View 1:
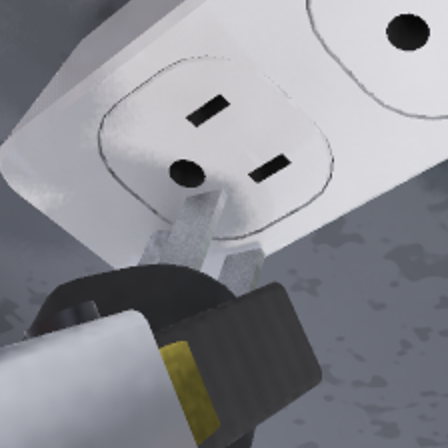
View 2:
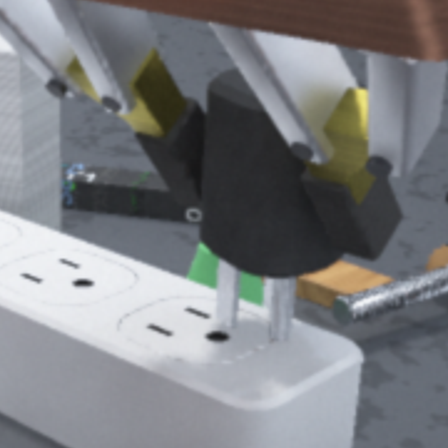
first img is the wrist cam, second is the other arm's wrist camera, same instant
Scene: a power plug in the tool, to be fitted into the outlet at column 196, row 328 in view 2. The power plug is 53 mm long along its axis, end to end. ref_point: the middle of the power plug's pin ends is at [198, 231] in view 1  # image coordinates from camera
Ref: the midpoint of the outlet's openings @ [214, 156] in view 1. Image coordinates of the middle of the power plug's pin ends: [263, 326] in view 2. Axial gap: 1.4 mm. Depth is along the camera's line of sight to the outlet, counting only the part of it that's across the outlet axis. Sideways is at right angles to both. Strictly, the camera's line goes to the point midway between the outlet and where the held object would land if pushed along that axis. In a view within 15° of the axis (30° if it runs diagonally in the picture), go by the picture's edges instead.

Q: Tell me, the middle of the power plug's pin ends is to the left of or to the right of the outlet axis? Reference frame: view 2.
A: Right
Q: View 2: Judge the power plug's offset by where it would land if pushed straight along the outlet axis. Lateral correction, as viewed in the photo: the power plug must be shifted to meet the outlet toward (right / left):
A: Left
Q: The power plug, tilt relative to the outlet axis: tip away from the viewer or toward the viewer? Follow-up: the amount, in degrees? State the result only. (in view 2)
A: Away, 1°
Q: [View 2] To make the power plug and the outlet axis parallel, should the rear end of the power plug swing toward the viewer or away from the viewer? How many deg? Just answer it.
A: Away, 1°
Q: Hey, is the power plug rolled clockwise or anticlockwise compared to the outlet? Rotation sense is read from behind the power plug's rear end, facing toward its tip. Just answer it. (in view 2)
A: Clockwise
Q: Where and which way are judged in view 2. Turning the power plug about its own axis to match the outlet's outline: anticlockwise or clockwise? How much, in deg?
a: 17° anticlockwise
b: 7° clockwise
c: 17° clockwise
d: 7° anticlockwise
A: a
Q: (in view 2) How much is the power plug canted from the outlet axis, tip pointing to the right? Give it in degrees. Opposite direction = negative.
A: -1
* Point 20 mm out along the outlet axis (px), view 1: [172, 262]
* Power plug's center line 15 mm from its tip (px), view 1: [167, 311]
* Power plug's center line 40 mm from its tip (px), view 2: [278, 148]
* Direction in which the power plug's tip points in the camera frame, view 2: [-0.01, 0.87, 0.49]
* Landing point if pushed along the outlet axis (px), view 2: [263, 332]
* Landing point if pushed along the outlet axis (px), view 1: [201, 224]
